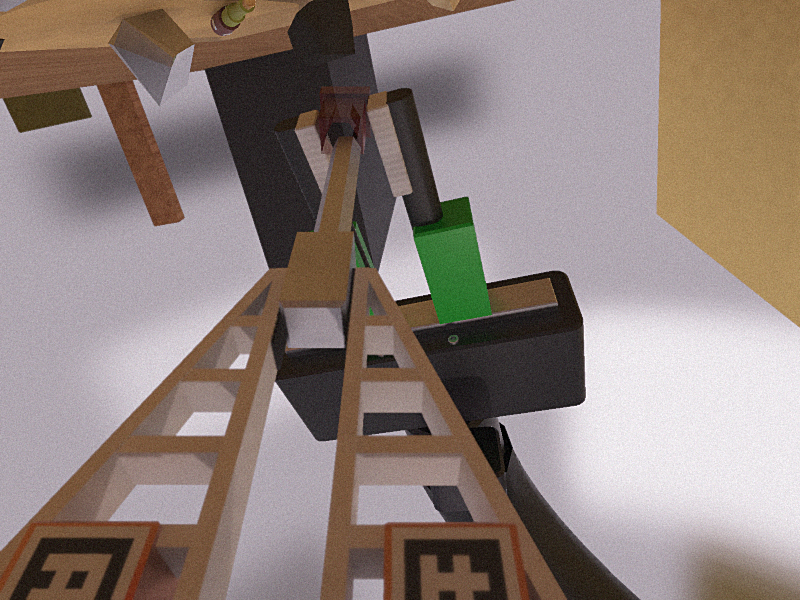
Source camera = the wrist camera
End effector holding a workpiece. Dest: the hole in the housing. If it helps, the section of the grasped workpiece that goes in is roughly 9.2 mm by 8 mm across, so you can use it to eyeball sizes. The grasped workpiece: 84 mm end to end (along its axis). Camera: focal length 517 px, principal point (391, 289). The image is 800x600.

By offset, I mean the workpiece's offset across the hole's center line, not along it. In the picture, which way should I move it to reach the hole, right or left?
left

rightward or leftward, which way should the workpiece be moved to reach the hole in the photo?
leftward

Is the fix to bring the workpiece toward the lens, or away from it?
Toward the lens, 2.3 mm.

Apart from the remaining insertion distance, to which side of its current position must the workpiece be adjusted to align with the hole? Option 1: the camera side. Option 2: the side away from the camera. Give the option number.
1

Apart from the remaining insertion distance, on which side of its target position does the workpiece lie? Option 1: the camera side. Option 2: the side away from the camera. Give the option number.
2
